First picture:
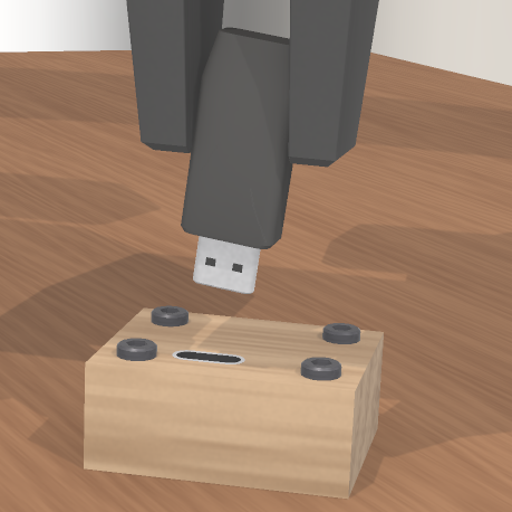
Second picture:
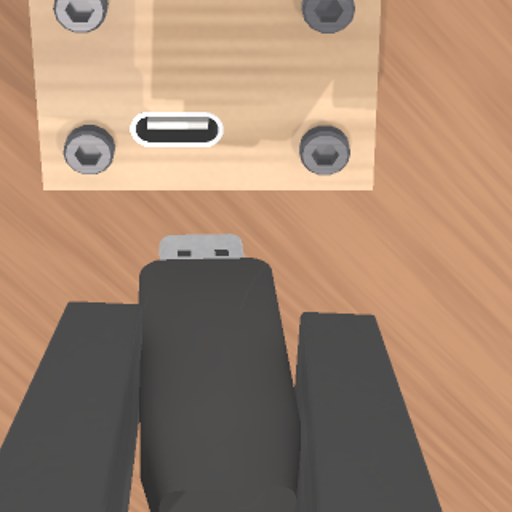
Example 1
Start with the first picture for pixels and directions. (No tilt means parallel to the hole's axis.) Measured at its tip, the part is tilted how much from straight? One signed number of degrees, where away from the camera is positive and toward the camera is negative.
+2°
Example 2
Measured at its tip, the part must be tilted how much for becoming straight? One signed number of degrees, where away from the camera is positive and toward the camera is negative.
-2°
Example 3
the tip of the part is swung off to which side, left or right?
left
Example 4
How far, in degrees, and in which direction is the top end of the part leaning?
6° to the right
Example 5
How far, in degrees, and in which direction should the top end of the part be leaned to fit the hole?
6° to the left
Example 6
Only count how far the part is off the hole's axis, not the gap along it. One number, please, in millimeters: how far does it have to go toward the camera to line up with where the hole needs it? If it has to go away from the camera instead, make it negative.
-6.7 mm
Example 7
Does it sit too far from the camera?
No.
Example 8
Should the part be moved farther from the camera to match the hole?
Yes
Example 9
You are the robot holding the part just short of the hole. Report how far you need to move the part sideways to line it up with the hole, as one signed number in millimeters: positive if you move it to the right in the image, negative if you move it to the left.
-1.6 mm
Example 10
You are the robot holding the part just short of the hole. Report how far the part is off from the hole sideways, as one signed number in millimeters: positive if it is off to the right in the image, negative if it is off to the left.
+1.6 mm
